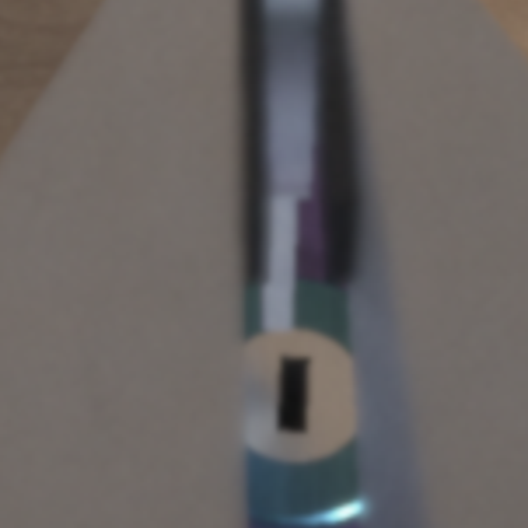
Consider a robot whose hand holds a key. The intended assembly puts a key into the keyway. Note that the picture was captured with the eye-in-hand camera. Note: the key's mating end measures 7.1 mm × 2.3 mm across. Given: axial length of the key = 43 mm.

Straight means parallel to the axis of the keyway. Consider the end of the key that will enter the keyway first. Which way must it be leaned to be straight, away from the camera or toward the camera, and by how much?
Away from the camera, 13.7°
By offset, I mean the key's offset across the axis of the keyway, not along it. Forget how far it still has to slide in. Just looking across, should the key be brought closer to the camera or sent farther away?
closer
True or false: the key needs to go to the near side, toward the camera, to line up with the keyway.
True
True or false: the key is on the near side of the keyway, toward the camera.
False
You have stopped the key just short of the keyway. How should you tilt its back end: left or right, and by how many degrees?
Right, 5.6°
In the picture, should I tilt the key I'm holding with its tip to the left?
Yes
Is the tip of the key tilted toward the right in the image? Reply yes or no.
yes
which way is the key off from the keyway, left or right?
left
